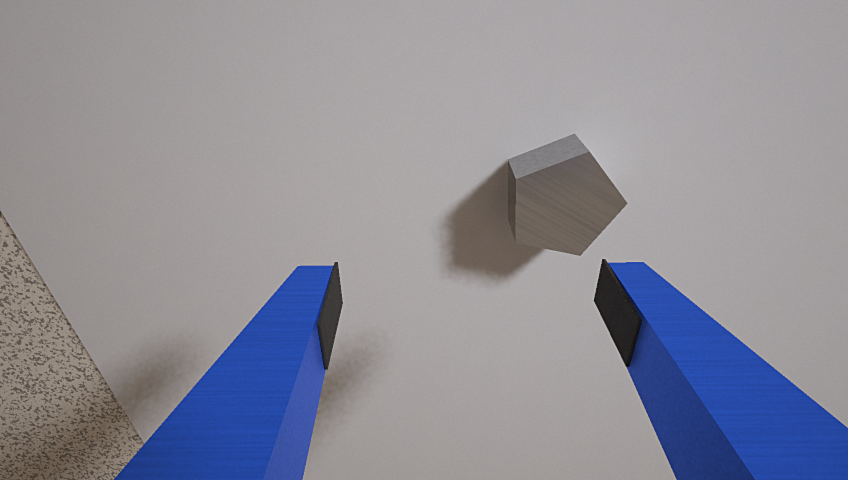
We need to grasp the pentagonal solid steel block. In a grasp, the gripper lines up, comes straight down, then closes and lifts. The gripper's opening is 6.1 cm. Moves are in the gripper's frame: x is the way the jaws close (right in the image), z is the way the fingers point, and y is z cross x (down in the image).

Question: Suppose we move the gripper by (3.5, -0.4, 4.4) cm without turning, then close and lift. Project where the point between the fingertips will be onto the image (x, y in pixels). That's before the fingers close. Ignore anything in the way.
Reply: (570, 186)

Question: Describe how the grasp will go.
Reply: It's held firmly, and lifts cleanly.

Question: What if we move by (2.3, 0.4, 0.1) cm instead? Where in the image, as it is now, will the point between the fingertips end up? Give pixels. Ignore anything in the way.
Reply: (563, 292)
